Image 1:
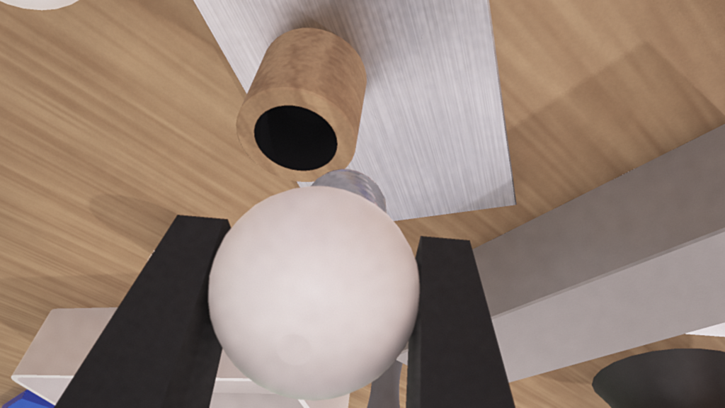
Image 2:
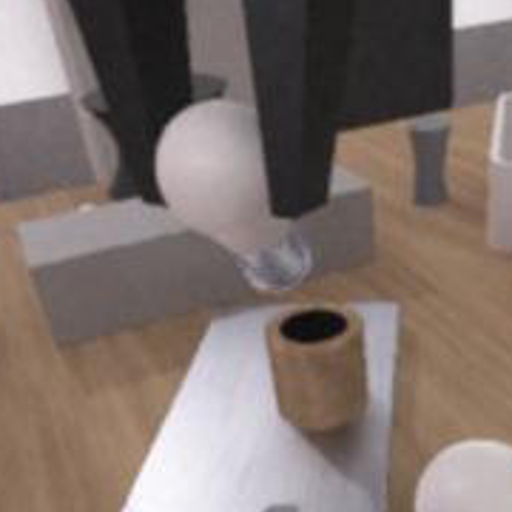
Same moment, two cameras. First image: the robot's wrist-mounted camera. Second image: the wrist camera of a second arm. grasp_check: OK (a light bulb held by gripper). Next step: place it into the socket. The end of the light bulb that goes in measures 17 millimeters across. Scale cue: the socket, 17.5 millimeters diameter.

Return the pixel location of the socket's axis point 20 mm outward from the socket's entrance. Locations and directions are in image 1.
(274, 212)
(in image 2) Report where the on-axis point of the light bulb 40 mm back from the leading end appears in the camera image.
(213, 153)
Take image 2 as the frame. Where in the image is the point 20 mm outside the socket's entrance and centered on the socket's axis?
(304, 251)
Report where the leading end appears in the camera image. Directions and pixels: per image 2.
(280, 267)
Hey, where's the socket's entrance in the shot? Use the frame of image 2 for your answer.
(313, 325)
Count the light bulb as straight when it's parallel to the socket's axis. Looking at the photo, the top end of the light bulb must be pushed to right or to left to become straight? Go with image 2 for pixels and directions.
right
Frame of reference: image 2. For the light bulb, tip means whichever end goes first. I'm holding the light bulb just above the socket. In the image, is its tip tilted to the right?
Yes
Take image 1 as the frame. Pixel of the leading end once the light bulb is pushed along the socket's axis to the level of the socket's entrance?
(352, 170)
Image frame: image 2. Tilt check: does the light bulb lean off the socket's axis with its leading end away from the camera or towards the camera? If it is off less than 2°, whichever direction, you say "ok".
Away
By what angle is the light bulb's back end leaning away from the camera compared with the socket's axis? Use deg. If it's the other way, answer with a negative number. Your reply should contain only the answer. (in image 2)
-26
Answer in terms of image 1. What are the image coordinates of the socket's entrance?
(295, 140)
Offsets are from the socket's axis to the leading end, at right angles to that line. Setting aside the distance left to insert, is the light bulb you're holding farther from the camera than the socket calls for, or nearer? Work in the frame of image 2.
Farther
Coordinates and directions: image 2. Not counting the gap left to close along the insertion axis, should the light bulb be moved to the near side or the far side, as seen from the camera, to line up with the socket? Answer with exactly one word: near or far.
near
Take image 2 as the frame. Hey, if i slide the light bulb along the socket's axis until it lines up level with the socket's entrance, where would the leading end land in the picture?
(286, 305)
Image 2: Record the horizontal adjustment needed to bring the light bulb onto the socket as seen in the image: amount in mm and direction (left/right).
6.3 mm right
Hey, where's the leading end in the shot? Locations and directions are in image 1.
(346, 207)
